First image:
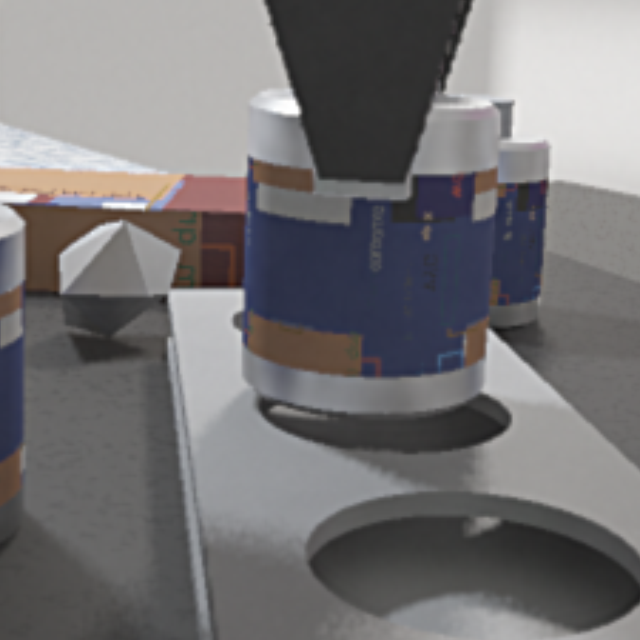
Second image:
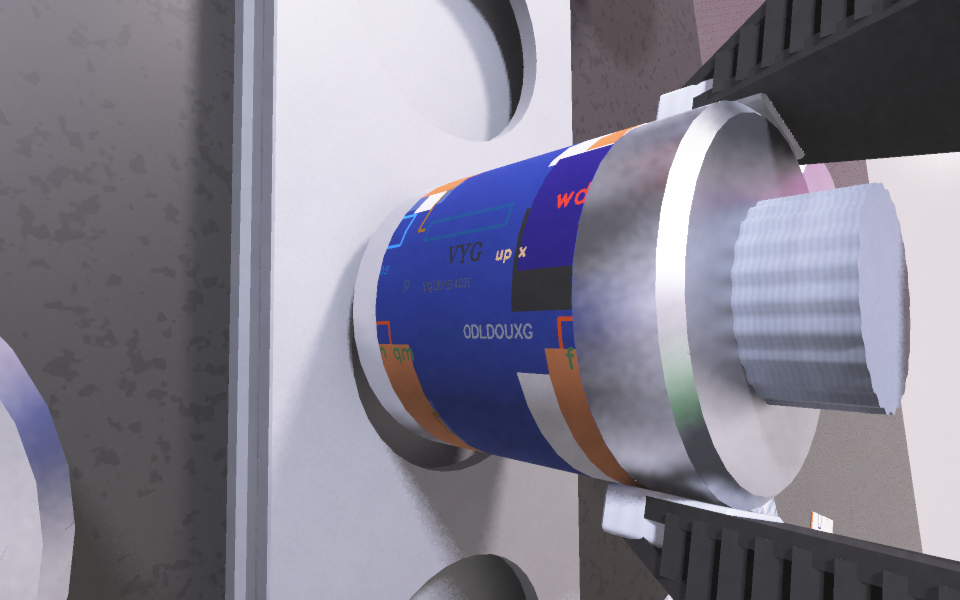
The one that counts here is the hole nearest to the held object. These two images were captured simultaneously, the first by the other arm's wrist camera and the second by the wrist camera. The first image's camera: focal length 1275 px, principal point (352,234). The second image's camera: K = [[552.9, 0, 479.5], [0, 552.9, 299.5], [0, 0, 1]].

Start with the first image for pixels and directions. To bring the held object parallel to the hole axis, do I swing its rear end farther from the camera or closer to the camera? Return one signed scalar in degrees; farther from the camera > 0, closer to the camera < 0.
0
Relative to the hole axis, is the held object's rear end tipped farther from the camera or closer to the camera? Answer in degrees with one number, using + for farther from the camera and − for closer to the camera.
0
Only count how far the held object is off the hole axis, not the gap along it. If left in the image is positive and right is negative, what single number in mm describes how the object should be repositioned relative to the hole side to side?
-5.1 mm
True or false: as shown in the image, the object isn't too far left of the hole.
False
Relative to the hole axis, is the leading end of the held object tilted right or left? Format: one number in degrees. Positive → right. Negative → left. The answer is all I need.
0
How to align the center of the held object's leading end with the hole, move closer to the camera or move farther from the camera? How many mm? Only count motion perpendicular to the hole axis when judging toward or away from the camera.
5.6 mm closer
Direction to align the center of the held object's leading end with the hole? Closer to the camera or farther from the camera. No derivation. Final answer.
closer
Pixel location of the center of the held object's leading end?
(362,383)
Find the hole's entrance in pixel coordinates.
(385,409)
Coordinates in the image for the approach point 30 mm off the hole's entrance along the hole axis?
(392,268)
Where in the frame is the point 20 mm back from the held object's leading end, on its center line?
(366,292)
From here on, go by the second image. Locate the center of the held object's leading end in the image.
(458,313)
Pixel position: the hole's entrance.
(460,344)
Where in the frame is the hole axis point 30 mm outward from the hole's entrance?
(573,347)
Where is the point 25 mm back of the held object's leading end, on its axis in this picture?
(553,310)
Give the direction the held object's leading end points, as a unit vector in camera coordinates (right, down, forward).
[-0.69, 0.04, 0.72]
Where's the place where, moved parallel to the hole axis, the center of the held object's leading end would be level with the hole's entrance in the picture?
(447,314)
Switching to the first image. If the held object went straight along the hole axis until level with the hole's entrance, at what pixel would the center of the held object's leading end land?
(361,399)
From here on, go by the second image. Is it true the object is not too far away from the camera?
Yes
